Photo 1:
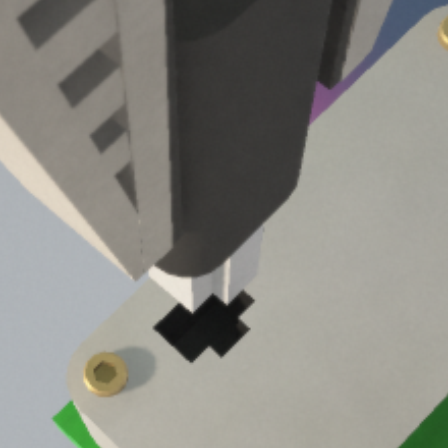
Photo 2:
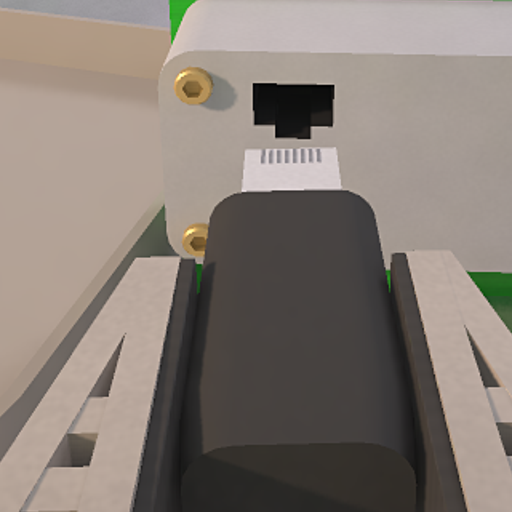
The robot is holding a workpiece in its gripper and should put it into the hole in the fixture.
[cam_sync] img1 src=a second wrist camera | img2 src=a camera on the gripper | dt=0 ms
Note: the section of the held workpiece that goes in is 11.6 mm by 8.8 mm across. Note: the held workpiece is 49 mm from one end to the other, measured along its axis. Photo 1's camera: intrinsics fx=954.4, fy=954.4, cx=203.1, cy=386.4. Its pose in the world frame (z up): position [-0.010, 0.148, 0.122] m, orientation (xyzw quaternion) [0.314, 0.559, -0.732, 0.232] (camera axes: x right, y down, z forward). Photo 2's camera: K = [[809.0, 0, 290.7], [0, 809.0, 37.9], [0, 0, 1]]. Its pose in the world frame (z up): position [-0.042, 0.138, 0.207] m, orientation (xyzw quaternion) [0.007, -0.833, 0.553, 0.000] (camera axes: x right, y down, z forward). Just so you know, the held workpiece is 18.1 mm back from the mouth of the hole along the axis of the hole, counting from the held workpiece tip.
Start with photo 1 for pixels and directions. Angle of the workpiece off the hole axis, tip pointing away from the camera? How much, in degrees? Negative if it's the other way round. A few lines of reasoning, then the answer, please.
Tip at [205, 260]
30 mm back along its center line: [206, 102]
If it were straight, that would be at [207, 119]
The difference has a component of 17.9 px farther from the camera
At about 10.81 px/mm, that's 17.9 / 10.81 = 1.7 mm
Its tail end leans asin(1.7 / 30) = 3° that way, so its tip points closer to the camera
=> -3
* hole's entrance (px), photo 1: [204, 314]
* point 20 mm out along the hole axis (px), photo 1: [204, 254]
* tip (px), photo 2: [291, 170]
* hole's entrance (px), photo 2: [293, 105]
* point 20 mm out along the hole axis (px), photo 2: [289, 178]
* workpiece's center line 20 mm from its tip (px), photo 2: [293, 265]
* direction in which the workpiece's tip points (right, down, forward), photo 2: [-0.01, -0.35, 0.94]
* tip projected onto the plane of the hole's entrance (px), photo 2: [294, 105]
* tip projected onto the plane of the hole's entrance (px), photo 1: [205, 313]
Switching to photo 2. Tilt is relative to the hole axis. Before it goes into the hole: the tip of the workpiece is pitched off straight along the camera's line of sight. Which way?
Away from the lens
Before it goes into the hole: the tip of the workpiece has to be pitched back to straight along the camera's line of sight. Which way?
Toward the lens
